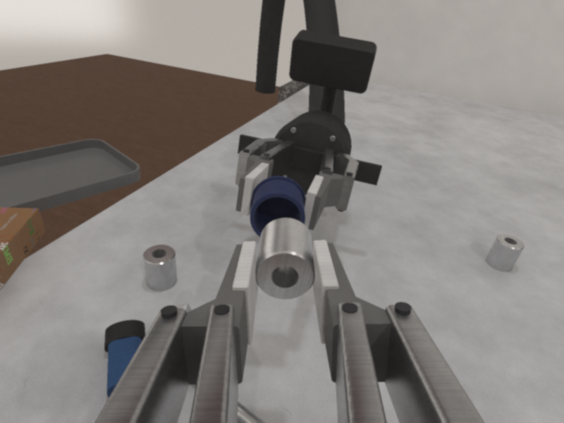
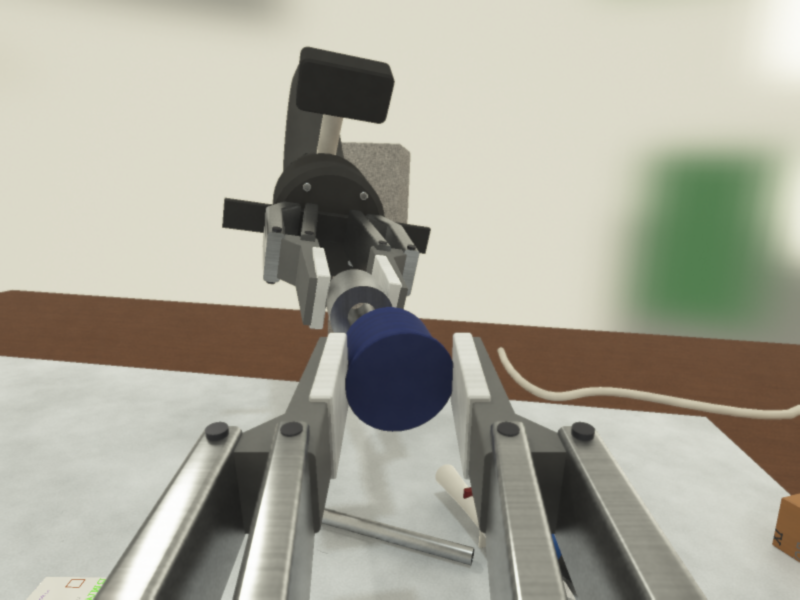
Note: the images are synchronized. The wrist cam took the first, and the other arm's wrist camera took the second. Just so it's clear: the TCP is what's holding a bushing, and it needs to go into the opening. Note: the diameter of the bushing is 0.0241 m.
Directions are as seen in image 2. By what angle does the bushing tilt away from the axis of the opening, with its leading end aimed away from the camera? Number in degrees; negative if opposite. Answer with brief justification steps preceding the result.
Leading end at [362, 316]
20 mm back along its center line: [355, 301]
If it were straight, that would be at [355, 298]
The difference has a component of 3.0 px further from the camera
At about 2.27 px/mm, that's 3.0 / 2.27 = 1.3 mm
Its rear end leans asin(1.3 / 20) = 4° that way, so its leading end points nearer to the camera
Answer: -4

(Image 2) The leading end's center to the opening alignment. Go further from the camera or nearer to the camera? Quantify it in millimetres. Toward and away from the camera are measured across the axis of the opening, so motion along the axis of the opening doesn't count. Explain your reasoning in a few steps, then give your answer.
Image 2: leading end at [362, 316], opening at [386, 348]
Image 1: leading end at [285, 240], opening at [277, 218]
Let g be the gap along the axis, d the offset away from image 2's camera, and s the offset to the right in image 2
s ≈ -3.7 mm
In image 2 it looks 14.3 mm out along the axis: 0.47 g - 0.88 d - 0.02 s = 14.3
In image 1 it looks 10.0 mm out along the axis: 0.41 g + 0.82 d - 0.39 s = 10.0
Solving: g = 25.7 mm, d = -2.4 mm
Answer: further, 2.4 mm
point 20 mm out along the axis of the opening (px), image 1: [276, 235]
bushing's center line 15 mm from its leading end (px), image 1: [285, 258]
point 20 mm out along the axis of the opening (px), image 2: [376, 324]
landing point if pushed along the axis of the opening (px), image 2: [373, 346]
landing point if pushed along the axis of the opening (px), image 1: [285, 218]

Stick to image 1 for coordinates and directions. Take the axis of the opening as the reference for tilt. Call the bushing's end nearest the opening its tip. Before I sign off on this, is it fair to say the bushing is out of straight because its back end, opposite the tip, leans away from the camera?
Yes

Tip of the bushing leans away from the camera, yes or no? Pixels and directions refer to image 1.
No

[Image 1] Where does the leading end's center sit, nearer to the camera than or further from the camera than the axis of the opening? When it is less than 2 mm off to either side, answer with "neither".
neither

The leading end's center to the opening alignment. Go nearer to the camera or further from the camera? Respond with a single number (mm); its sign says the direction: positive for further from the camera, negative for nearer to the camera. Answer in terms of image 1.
0.6
